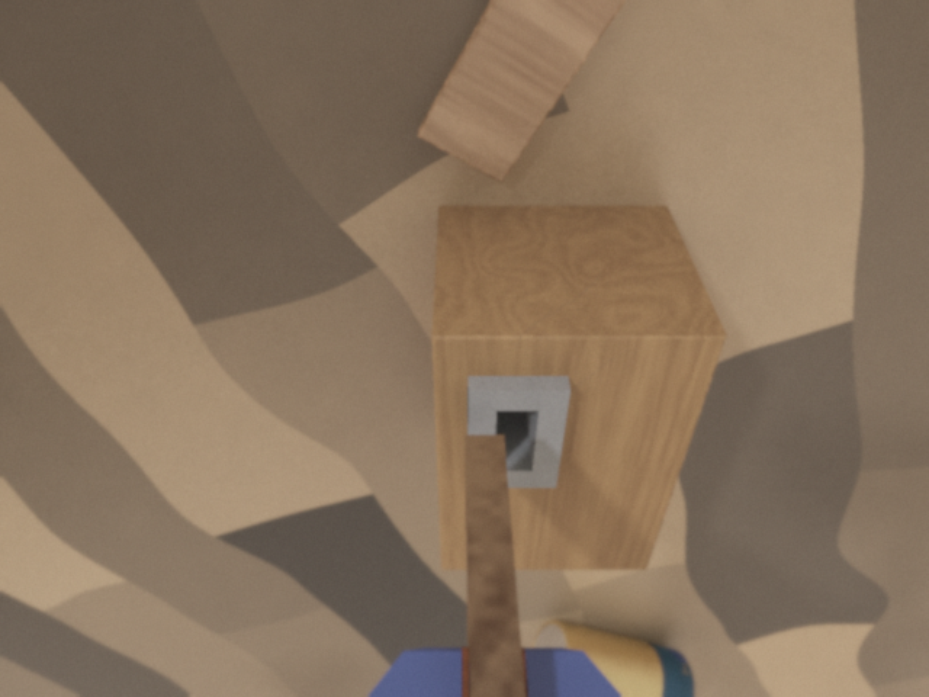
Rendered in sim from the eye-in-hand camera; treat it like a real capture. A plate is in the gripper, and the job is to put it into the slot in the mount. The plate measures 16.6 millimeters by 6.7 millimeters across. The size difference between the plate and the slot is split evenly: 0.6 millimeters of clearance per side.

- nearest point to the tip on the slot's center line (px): (518, 484)
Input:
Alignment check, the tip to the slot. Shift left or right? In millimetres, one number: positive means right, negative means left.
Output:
+6.1
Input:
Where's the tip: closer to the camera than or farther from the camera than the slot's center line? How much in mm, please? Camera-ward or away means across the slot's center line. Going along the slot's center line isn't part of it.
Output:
5.9 mm closer
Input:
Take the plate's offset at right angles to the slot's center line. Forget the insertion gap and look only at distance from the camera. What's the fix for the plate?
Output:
Move it away from the camera.
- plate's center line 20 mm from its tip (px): (488, 565)
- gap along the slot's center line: 10.2 mm
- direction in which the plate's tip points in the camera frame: [-0.01, -0.65, 0.76]
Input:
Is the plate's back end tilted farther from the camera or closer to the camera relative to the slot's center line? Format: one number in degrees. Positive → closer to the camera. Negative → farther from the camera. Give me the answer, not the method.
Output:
+1.1
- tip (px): (483, 465)
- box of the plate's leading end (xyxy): [464, 433, 504, 495]
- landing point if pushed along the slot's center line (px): (482, 423)
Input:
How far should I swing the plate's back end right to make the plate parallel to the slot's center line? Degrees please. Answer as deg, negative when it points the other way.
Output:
-0.8
